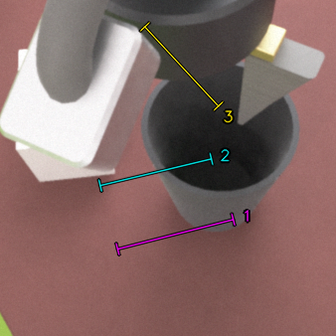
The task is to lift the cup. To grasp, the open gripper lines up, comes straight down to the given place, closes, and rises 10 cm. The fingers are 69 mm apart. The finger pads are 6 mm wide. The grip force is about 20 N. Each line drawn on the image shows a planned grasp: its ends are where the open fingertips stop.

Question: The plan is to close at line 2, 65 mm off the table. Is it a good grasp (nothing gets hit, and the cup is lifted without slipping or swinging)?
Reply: Yes.
